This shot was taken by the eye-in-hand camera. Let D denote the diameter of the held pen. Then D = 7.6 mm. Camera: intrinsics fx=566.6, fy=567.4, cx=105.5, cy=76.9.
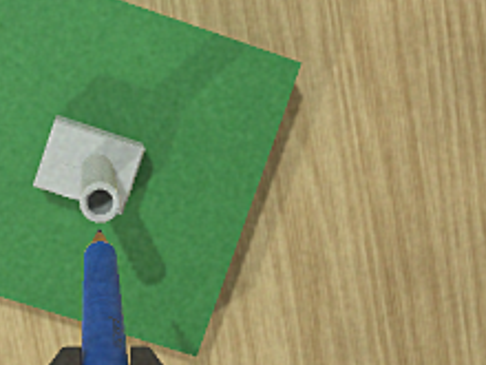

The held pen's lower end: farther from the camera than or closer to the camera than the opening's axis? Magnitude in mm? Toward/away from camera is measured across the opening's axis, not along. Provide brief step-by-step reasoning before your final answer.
Leading end at [99, 230], opening at [100, 202]
Gap along the axis ≈ 23.4 mm
Pushed straight in, it lands at [97, 204]
Its miss has a component of 0.7 px farther from the camera
Scale that way ≈ 3.26 px/mm
Offset = 0.7 / 3.26 = 0.2 mm
So: farther, 0.2 mm

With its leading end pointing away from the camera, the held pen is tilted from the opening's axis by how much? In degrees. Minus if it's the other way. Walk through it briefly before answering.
If it were straight, the held pen would be seen about 19° from end-on
It's seen about 21° from end-on
Its tail end leans 21 - 19 = 2° farther from the camera, so its leading end points closer to the camera
So: -2

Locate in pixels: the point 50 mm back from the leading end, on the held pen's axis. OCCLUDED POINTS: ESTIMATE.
[103, 336]

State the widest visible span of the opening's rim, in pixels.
26 px

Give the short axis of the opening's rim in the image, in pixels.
26 px

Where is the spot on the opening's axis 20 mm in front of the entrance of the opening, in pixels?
[102, 224]

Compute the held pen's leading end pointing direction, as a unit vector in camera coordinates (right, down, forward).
[-0.03, -0.10, 0.99]

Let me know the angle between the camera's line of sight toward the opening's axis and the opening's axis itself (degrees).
17°

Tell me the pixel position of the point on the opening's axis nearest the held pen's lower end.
[103, 229]
